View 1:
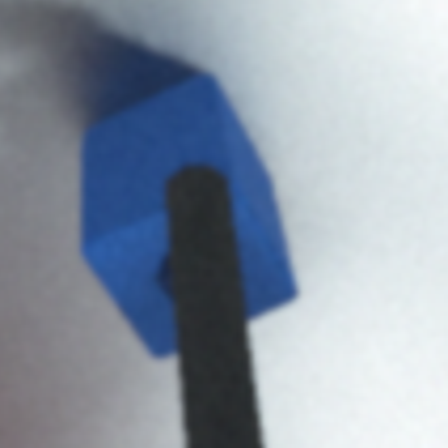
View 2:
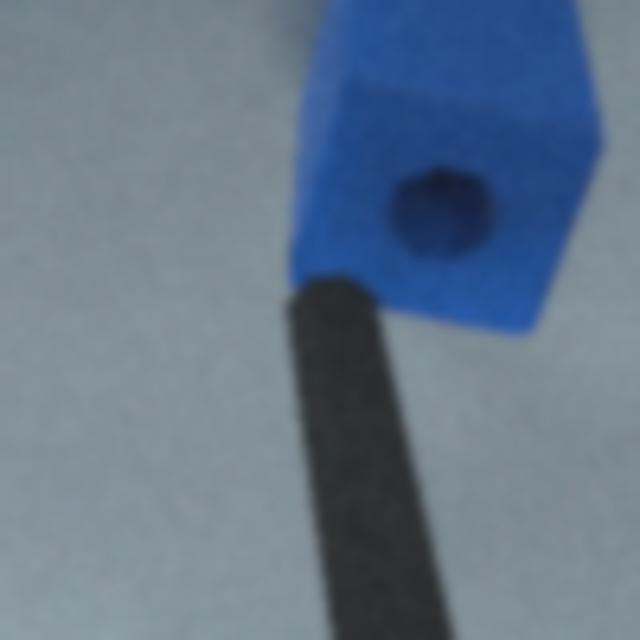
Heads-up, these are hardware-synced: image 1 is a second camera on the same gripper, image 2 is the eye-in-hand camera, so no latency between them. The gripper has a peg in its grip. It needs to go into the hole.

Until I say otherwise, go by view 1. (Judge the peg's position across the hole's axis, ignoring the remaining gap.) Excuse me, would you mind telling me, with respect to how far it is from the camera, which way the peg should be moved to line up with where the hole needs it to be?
Farther from the camera

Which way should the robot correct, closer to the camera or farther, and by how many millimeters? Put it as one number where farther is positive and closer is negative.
+11.4 mm

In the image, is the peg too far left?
No

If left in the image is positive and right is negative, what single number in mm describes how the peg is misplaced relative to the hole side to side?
-1.7 mm

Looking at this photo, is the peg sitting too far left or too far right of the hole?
It's sitting too far right.

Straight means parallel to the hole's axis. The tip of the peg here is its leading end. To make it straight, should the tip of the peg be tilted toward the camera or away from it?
The tip should be tilted 9.4° away from the camera.

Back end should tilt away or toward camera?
toward
